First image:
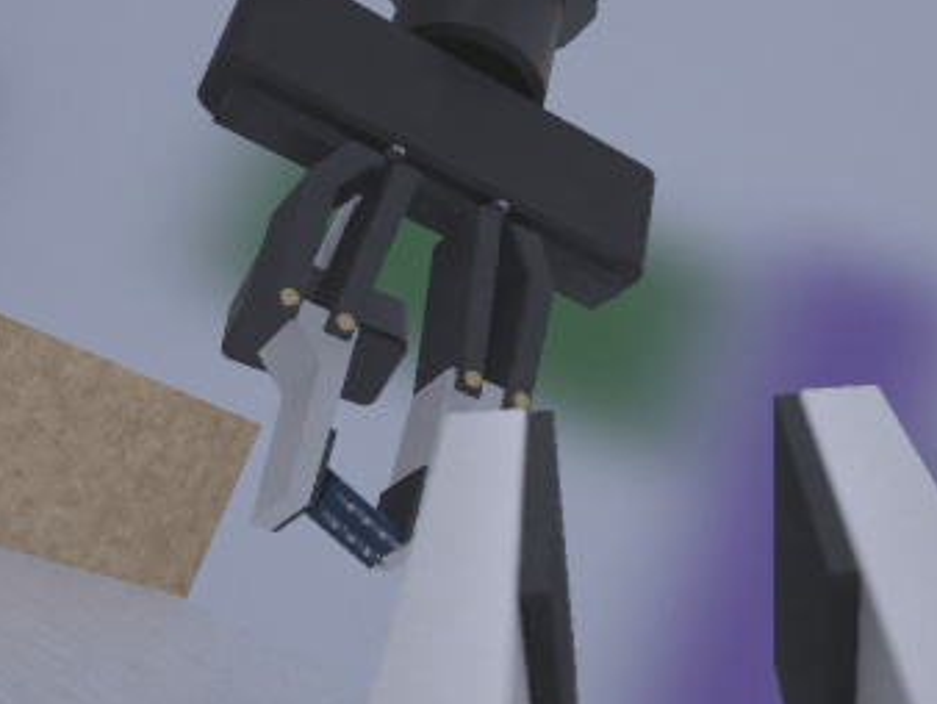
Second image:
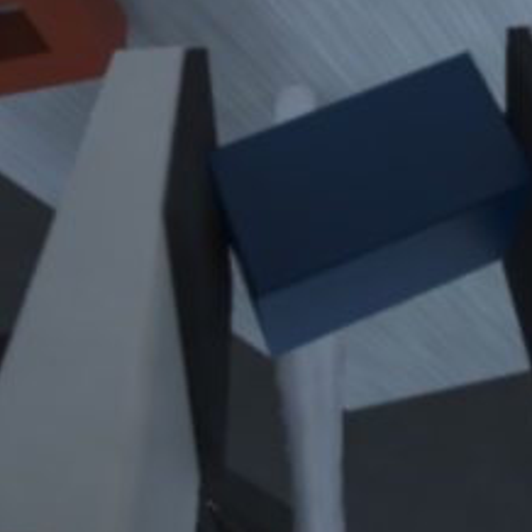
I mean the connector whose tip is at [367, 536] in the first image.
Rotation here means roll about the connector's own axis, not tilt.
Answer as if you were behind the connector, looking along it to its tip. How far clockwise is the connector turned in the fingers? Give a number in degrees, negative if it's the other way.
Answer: -19
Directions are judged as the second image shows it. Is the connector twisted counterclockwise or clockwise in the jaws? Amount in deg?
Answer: Counterclockwise, 19°
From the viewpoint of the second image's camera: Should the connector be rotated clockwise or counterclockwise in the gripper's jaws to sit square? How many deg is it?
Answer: Clockwise, 19°
